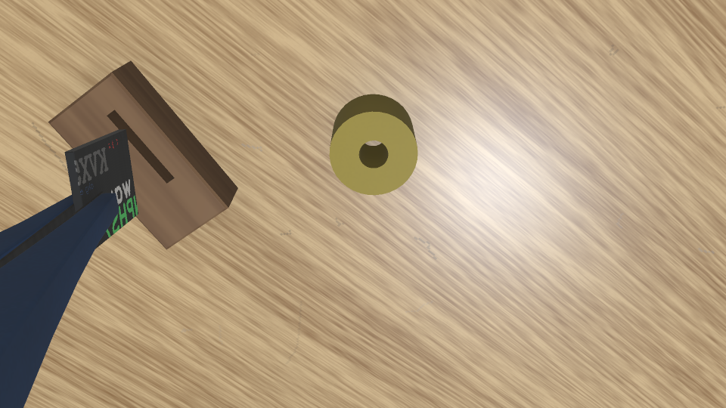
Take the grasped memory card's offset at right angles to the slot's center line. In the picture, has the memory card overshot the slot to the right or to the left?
It has overshot to the left.
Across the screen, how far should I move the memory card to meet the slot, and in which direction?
1.5 mm to the right
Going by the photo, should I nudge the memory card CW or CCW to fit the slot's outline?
Nudge it 32° CCW.
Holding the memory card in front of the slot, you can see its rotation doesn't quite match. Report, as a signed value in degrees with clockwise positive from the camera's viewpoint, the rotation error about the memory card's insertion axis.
+32 degrees
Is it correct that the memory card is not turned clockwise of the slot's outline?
No
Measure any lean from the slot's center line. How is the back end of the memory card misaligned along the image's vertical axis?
Tilted up
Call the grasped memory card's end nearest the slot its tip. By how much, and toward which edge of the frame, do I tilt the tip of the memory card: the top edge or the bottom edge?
8° toward the top edge
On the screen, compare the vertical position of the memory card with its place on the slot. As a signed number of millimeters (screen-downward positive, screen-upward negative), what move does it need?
-4.5 mm
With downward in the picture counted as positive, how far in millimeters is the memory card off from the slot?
+4.5 mm
